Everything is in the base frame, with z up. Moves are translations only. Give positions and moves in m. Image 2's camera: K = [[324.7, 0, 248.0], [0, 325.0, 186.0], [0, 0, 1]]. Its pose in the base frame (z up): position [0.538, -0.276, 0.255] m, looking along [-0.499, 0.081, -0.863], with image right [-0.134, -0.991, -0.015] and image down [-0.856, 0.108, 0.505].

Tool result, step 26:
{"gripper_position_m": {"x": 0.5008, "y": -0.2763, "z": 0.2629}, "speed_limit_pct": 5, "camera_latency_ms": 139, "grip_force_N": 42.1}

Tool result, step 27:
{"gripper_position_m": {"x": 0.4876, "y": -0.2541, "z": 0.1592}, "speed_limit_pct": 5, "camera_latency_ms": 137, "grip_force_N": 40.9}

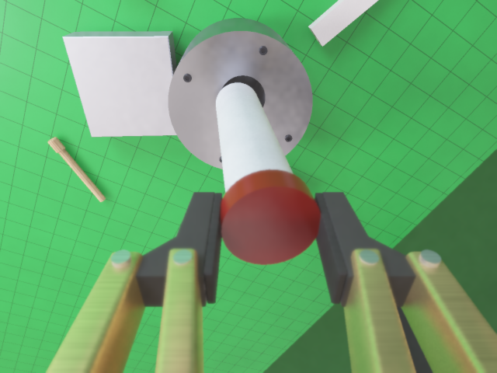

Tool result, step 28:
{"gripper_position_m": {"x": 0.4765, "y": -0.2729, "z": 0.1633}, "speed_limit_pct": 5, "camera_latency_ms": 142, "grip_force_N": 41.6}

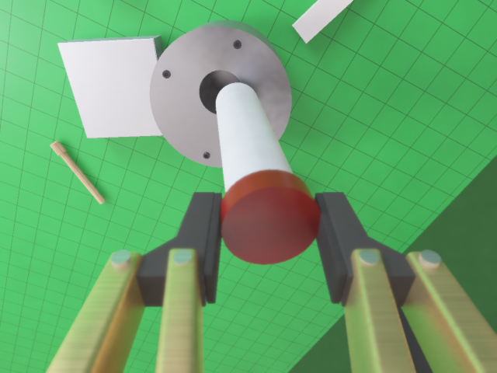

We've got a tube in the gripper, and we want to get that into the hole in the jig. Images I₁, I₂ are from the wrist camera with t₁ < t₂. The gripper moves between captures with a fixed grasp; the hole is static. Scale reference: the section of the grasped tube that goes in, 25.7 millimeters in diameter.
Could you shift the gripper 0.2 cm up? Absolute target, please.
{"x": 0.4765, "y": -0.2729, "z": 0.1653}
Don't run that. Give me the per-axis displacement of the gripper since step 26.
{"x": -0.0243, "y": 0.0034, "z": -0.0996}
